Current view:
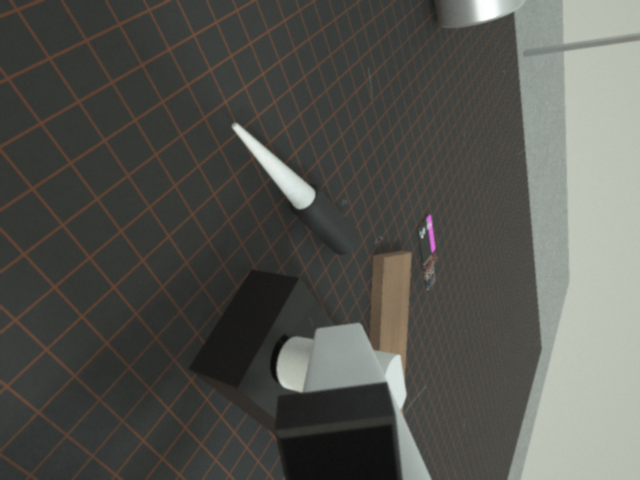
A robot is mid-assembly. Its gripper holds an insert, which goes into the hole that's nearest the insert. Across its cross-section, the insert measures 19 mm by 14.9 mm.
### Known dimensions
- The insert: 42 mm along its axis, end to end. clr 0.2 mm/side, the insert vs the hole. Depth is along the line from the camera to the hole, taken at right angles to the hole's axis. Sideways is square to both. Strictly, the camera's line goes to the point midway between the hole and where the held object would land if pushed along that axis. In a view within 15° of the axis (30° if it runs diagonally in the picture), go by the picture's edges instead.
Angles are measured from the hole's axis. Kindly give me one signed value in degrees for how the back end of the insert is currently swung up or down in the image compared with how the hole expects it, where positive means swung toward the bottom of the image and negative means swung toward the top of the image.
-4°

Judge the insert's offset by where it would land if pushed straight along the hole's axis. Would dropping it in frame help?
No

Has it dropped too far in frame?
Yes

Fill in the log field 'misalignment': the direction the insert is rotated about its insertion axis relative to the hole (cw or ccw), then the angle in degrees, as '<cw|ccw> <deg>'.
cw 29

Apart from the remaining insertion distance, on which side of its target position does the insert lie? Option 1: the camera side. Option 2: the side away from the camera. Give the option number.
2

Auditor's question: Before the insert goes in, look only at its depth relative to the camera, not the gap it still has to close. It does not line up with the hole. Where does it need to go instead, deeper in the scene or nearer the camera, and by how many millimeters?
Nearer the camera, 3.4 mm

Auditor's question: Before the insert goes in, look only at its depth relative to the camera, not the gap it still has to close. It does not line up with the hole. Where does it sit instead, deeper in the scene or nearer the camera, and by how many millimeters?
Deeper in the scene, 3.4 mm
